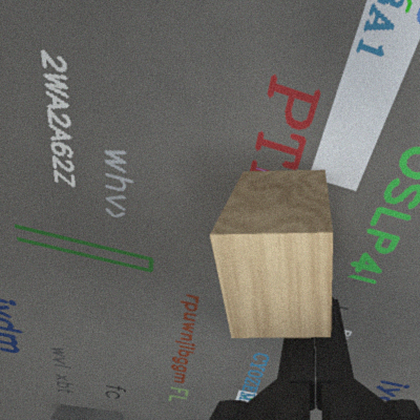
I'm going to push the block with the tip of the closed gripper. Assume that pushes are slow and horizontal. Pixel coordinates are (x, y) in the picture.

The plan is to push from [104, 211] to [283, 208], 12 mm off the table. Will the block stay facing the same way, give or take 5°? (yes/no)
no
